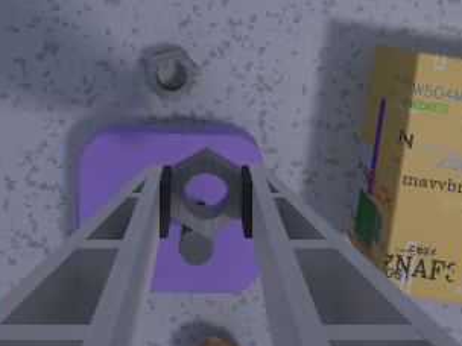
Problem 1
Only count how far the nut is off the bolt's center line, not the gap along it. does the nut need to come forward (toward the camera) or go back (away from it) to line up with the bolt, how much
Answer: back, 28.5 mm

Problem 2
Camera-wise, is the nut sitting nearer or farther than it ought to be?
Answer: nearer

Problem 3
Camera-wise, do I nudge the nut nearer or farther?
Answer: farther

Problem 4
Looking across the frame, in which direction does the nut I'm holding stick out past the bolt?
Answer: To the right.

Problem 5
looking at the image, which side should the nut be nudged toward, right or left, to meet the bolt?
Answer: left

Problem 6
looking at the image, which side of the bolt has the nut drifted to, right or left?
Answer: right
